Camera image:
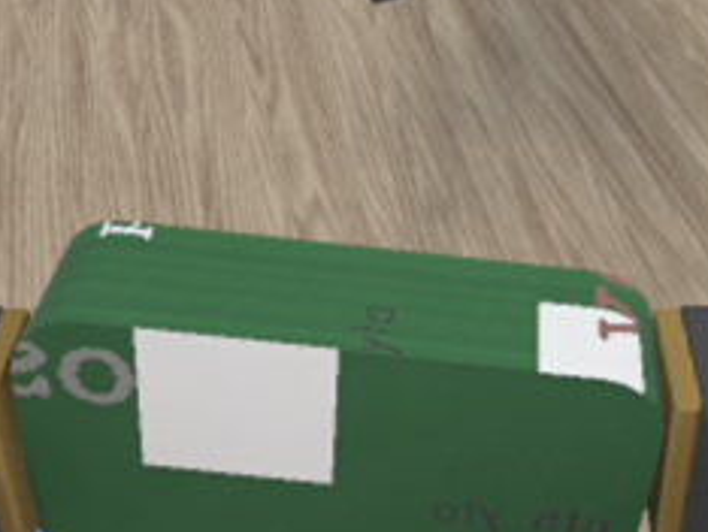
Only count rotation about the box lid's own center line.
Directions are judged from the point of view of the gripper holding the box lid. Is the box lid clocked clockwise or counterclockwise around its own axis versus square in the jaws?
clockwise

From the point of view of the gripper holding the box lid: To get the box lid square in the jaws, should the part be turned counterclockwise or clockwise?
counterclockwise

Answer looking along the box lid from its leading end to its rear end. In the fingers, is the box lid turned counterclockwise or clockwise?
counterclockwise
